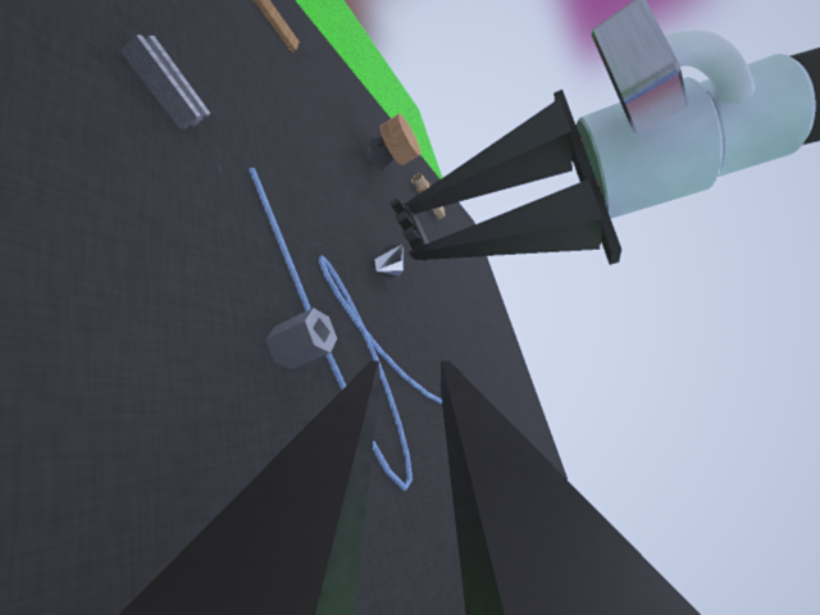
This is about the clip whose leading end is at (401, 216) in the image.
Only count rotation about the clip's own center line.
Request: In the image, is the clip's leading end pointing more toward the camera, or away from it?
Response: Toward
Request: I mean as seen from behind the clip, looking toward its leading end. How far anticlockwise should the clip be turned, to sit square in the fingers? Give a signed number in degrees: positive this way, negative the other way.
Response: 12.2
